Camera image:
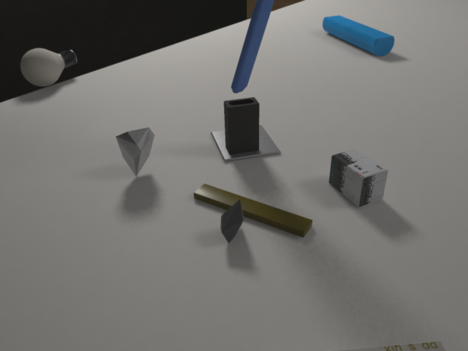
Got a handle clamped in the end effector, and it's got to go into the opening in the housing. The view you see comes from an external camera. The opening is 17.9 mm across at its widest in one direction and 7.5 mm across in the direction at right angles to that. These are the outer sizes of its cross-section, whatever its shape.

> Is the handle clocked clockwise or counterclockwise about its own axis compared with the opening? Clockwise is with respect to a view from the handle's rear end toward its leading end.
counterclockwise
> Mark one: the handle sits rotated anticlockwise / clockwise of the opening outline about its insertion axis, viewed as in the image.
anticlockwise
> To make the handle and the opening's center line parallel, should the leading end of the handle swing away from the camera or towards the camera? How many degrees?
6 degrees towards
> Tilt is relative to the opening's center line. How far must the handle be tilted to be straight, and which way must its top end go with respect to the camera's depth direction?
6 degrees, top end away from the camera
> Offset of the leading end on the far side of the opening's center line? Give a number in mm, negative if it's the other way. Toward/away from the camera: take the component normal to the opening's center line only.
-0.2
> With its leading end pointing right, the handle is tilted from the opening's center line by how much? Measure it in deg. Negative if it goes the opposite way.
-17
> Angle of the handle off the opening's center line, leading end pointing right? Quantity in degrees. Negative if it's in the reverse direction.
-17
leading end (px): x=237, y=91
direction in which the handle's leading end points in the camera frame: [-0.26, 0.75, 0.60]
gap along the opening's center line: 8.2 mm
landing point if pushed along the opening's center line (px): x=237, y=102
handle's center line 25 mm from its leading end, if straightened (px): x=236, y=55
